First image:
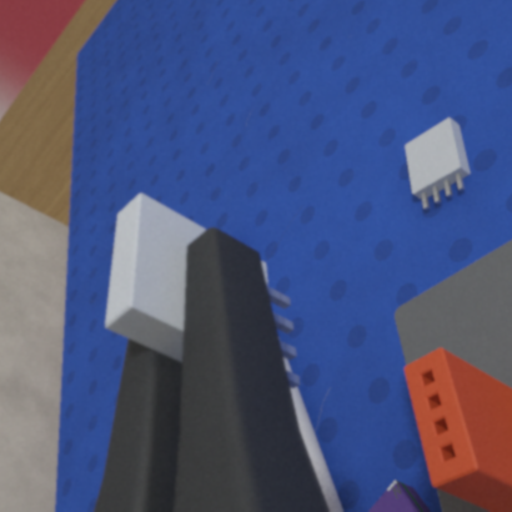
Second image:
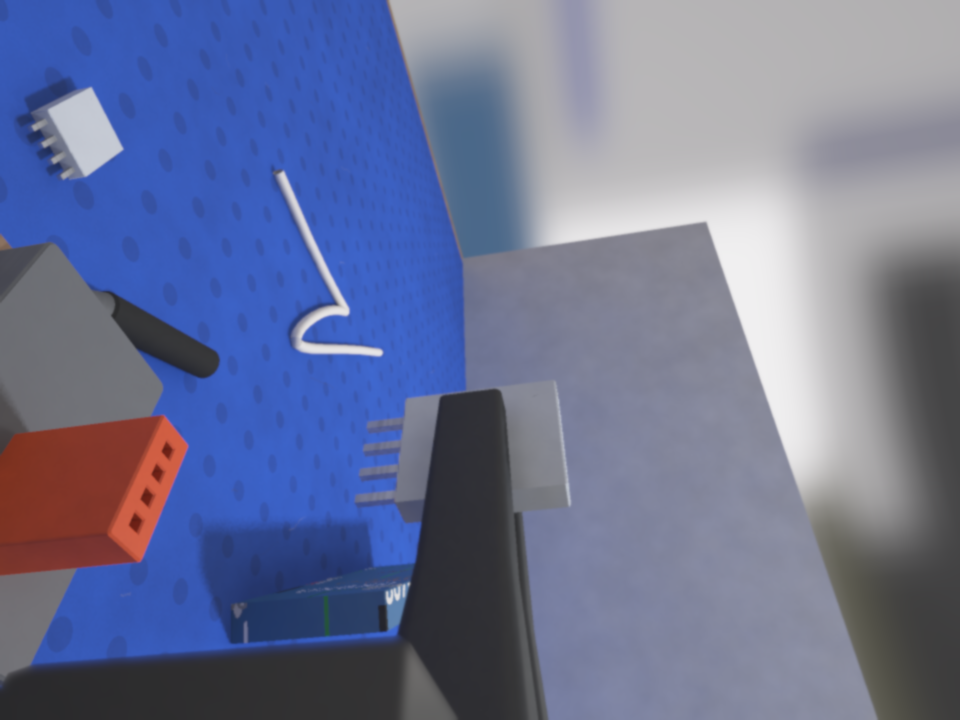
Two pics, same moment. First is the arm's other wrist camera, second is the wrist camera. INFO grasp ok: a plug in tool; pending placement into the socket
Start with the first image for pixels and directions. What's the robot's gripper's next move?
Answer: It's lined up and straight, so push it straight in.
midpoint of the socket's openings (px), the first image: (436, 413)
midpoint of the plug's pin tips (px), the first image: (291, 341)
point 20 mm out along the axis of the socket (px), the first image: (365, 377)
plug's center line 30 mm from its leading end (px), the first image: (143, 266)
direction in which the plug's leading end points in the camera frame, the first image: [0.77, 0.45, 0.44]
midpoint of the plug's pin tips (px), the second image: (362, 462)
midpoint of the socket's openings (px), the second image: (153, 484)
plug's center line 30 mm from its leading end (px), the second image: (540, 442)
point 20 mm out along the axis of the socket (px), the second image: (260, 472)
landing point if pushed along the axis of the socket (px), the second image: (152, 486)
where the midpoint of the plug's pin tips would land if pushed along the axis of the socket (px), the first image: (437, 415)
